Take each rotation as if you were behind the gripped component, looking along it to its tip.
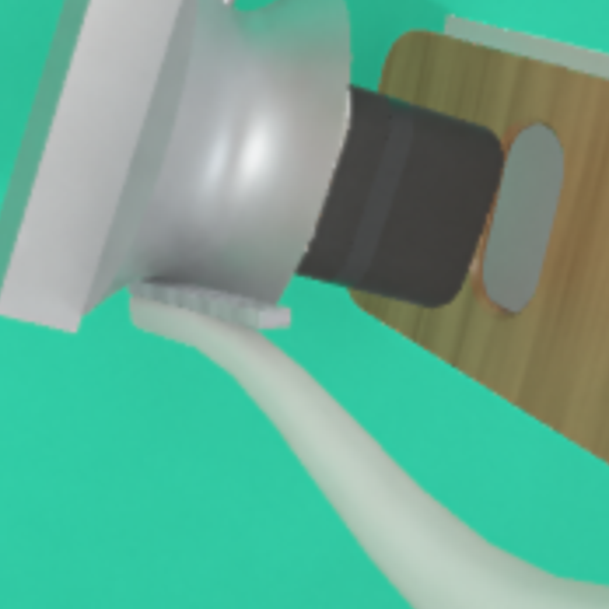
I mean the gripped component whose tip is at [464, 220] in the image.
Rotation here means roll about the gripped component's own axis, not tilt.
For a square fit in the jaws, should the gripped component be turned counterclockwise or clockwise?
Counterclockwise
